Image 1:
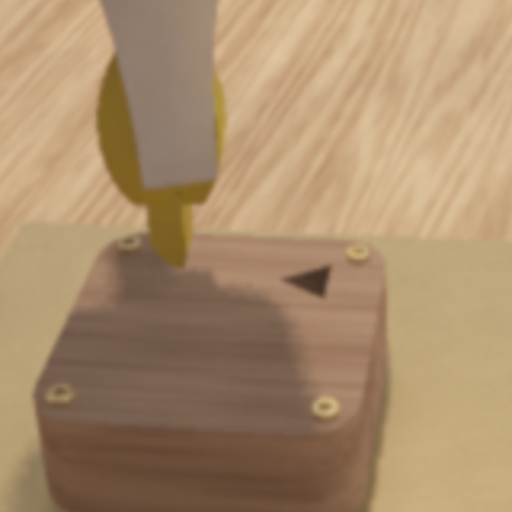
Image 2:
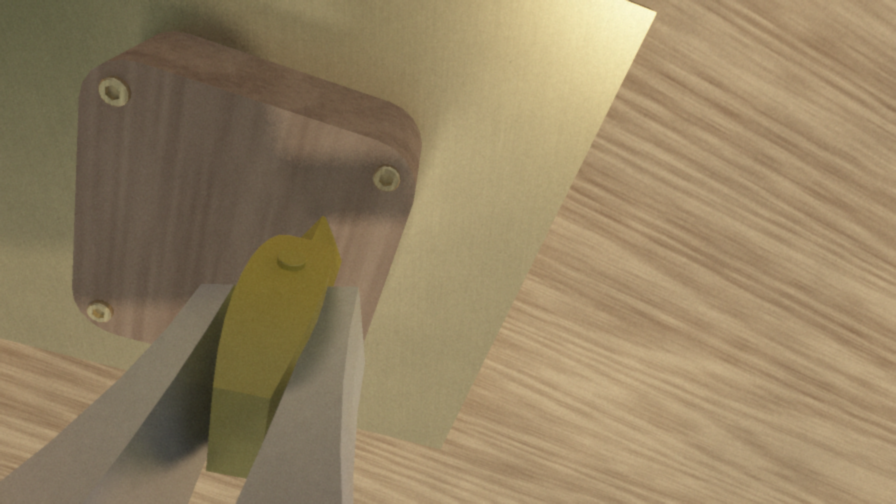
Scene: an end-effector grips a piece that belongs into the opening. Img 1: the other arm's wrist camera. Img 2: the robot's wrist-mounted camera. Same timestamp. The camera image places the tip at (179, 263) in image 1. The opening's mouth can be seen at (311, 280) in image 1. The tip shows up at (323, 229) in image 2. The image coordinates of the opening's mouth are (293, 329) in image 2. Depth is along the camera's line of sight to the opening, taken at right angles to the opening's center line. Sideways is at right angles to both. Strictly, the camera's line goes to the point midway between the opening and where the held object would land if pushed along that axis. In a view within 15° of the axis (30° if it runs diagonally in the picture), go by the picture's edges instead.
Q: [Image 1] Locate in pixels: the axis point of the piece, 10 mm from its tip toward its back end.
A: (174, 218)

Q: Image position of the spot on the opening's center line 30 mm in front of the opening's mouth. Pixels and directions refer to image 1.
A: (303, 139)

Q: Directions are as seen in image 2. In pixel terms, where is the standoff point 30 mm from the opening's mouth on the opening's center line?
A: (247, 454)

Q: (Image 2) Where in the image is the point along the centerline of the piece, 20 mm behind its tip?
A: (295, 297)

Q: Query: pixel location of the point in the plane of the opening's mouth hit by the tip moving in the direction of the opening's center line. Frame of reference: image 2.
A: (326, 222)

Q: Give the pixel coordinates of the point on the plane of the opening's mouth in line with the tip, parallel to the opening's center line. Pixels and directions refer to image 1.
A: (180, 273)

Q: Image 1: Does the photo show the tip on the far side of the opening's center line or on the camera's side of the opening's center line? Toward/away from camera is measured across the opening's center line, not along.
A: Far side

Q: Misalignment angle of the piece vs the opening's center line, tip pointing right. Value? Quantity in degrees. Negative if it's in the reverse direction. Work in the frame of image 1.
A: 1

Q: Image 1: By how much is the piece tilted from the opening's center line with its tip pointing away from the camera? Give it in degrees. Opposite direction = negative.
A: 1

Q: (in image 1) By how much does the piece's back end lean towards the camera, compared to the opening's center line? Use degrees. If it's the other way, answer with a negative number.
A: 1
